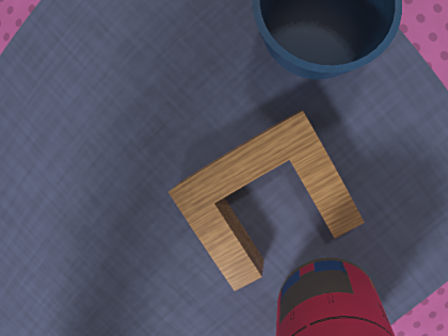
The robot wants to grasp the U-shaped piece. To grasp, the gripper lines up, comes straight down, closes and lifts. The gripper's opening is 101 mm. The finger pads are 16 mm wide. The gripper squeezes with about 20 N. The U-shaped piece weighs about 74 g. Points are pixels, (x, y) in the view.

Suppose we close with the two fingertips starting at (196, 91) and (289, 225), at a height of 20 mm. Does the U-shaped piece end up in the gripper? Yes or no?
Yes
